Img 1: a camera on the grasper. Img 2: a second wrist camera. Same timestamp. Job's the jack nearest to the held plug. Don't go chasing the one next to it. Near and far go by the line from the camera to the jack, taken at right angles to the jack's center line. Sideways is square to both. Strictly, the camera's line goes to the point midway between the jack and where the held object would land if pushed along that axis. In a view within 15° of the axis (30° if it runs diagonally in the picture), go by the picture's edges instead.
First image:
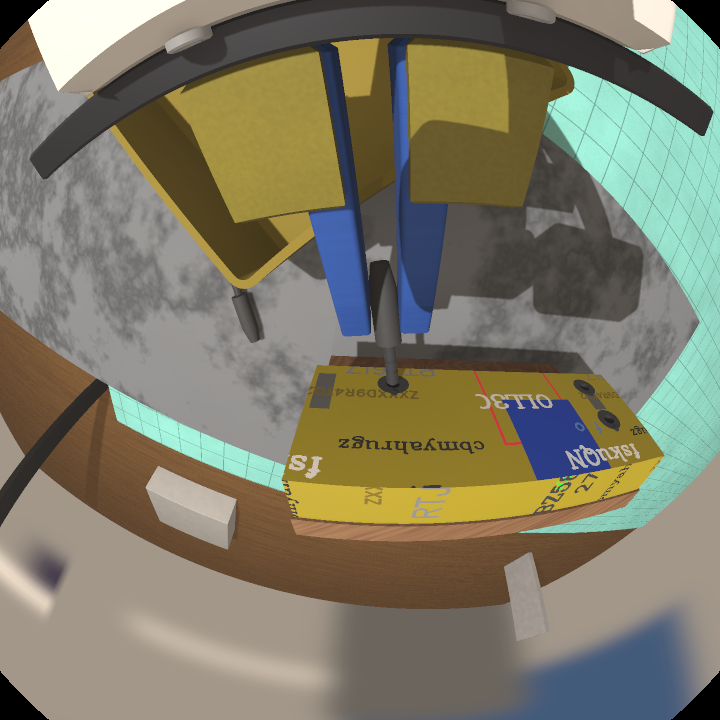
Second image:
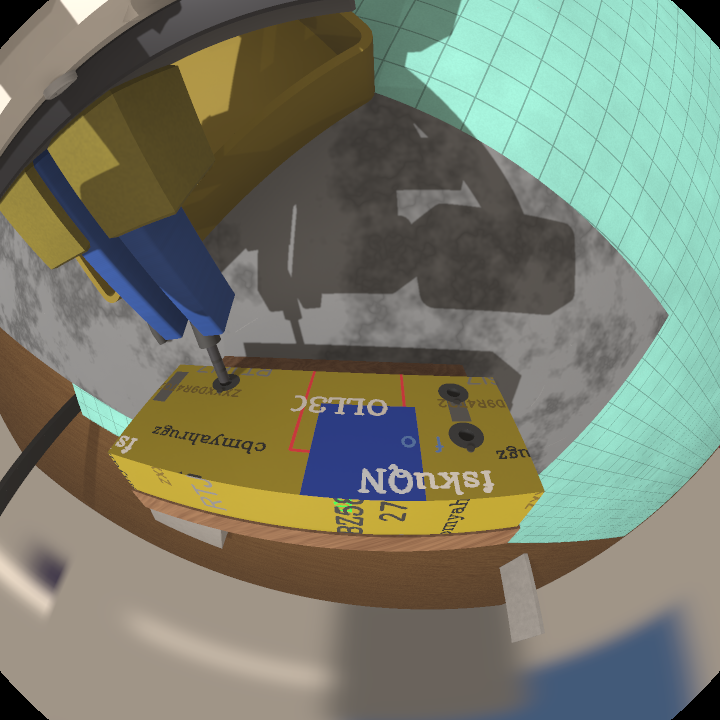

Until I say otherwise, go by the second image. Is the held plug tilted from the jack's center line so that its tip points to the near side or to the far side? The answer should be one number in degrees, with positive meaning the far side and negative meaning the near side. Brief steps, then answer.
Tip at (225, 381)
10 mm back along its center line: (214, 354)
If it were straight, that would be at (218, 354)
The difference has a component of 1.6 px to the far side
At about 1.47 px/mm, that's 1.6 / 1.47 = 1.1 mm
Its back end leans asin(1.1 / 10) = 6° that way, so its tip points to the near side
Answer: -6
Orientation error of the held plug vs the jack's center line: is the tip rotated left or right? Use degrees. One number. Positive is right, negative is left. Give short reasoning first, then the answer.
Tip at (225, 381)
10 mm back along its center line: (214, 354)
If it were straight, that would be at (218, 354)
The difference has a component of 3.6 px left
At about 3.15 px/mm, that's 3.6 / 3.15 = 1.1 mm
Its back end leans asin(1.1 / 10) = 6° that way, so its tip points right
Answer: 6
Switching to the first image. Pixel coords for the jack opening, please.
(393, 383)
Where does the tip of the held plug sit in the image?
(393, 383)
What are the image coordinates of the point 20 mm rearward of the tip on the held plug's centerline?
(386, 321)
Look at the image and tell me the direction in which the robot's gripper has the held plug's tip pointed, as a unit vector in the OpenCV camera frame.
[0.14, 0.86, 0.49]
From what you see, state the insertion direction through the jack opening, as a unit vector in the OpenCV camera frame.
[-0.01, 0.85, 0.52]
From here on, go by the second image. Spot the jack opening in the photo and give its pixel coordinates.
(226, 382)
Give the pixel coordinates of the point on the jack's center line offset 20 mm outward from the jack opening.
(211, 326)
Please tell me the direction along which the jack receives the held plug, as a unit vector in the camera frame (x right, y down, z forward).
[-0.01, 0.85, 0.52]
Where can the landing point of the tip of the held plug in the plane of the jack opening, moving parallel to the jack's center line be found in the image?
(225, 382)
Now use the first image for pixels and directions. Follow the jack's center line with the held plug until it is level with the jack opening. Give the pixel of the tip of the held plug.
(392, 383)
